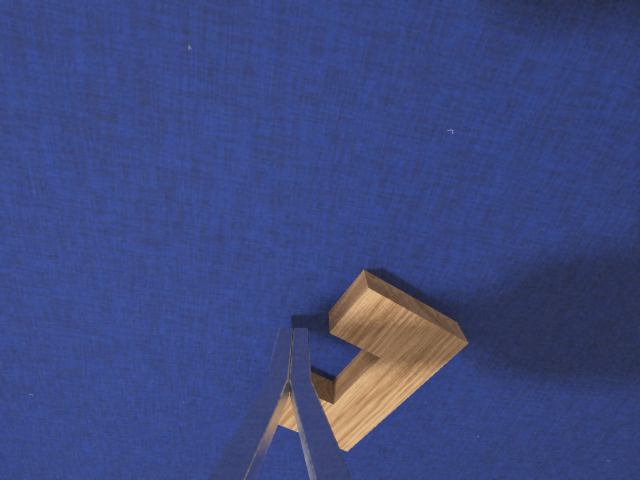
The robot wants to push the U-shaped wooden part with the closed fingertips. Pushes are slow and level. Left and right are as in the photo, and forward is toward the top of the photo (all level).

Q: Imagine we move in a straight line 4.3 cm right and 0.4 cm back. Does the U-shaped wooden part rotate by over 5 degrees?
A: Yes.
